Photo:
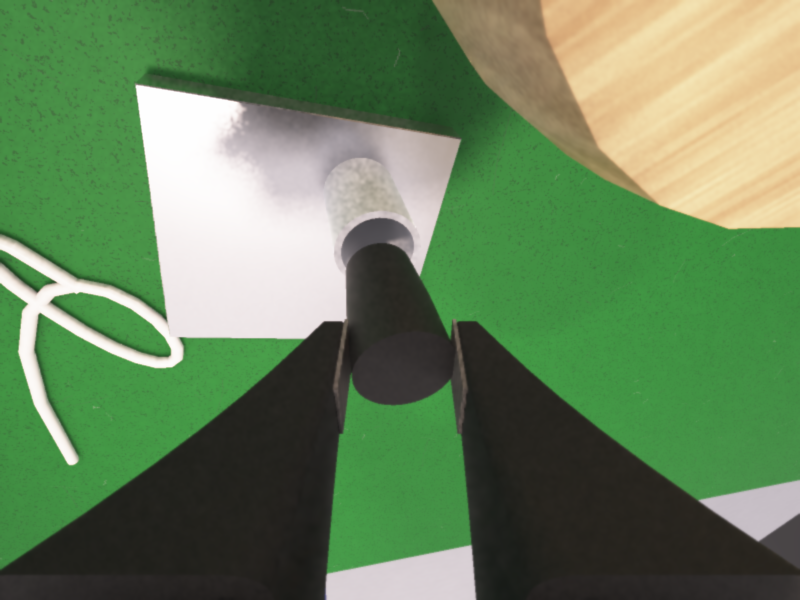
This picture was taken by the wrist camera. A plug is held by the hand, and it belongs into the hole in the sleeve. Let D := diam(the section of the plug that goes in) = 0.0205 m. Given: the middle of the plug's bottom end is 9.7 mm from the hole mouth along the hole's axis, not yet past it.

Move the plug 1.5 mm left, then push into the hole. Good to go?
Not yet. That move goes the wrong way. Shift the plug 1.5 mm right. Then slide it straight in.
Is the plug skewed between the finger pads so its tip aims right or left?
left
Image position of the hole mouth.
(378, 250)
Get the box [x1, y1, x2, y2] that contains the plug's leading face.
[345, 242, 411, 297]
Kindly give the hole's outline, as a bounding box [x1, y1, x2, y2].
[340, 217, 413, 280]
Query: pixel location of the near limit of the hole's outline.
(368, 219)
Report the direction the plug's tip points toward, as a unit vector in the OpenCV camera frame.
[-0.19, -0.62, 0.76]
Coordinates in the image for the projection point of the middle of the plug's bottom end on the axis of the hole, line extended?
(384, 270)
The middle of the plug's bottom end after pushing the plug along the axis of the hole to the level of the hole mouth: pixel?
(372, 251)
